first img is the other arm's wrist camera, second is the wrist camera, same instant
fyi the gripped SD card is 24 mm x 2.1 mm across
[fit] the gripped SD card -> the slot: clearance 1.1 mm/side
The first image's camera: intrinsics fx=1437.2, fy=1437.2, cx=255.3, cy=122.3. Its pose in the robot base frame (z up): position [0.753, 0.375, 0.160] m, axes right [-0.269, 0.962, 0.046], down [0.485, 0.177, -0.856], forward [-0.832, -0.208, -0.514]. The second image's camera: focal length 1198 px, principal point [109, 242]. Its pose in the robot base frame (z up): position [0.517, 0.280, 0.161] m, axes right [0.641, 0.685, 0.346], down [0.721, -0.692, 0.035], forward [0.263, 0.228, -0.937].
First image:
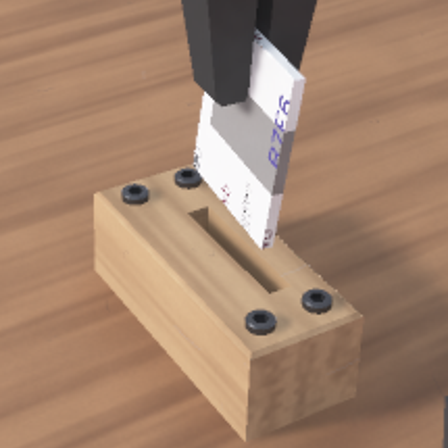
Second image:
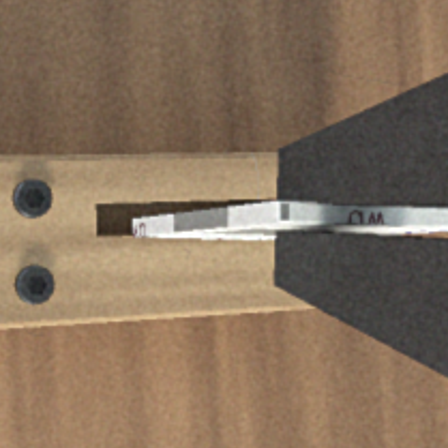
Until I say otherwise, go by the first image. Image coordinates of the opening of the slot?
[237, 248]

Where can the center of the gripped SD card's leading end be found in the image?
[231, 205]

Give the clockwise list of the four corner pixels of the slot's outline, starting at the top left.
[187, 213], [208, 206], [291, 286], [269, 294]

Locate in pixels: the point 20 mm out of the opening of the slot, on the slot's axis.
[242, 147]

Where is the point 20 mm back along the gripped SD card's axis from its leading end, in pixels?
[248, 104]

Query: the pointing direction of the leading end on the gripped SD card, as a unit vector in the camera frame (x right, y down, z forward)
[-0.15, 0.83, 0.54]

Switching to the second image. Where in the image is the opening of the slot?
[190, 217]

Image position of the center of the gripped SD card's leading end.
[218, 230]

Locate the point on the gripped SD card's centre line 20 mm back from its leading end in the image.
[311, 222]

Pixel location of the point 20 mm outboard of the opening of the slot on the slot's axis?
[261, 219]

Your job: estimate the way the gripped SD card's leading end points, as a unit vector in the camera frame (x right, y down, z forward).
[-0.42, 0.04, 0.91]

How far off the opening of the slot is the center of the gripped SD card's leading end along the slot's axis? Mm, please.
9.1 mm

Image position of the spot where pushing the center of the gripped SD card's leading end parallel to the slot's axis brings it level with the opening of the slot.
[188, 228]

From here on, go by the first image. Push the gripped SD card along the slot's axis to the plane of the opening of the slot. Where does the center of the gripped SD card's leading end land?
[229, 250]

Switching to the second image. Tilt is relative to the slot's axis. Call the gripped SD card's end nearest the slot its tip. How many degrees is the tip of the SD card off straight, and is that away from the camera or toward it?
4°, toward the camera

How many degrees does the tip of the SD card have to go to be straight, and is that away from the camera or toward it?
4°, away from the camera

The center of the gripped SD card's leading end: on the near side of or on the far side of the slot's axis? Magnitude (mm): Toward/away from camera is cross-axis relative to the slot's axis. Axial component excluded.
0.1 mm to the near side

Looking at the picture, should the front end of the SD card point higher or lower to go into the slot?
higher

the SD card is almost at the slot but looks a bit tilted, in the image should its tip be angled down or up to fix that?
its tip should be angled up.

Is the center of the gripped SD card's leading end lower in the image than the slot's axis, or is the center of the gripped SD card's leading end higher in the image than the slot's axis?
Lower

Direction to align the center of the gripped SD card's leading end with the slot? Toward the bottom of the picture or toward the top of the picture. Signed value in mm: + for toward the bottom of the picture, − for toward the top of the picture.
-1.5

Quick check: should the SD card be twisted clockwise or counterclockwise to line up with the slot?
counterclockwise

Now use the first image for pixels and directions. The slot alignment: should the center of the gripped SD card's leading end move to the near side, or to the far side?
Far side
